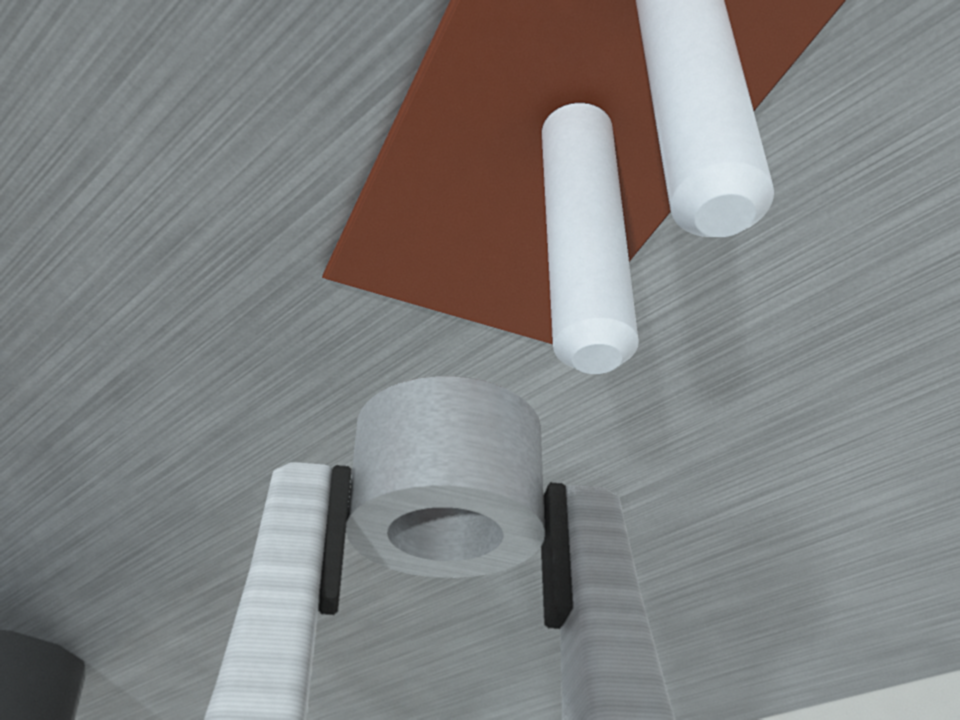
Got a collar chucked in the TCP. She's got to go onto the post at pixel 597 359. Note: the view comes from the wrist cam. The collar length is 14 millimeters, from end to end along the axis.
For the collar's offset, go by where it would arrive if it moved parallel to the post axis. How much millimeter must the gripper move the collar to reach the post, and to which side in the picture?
17.2 mm to the right
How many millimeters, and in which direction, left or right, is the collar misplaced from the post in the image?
17.2 mm, left
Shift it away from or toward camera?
Toward
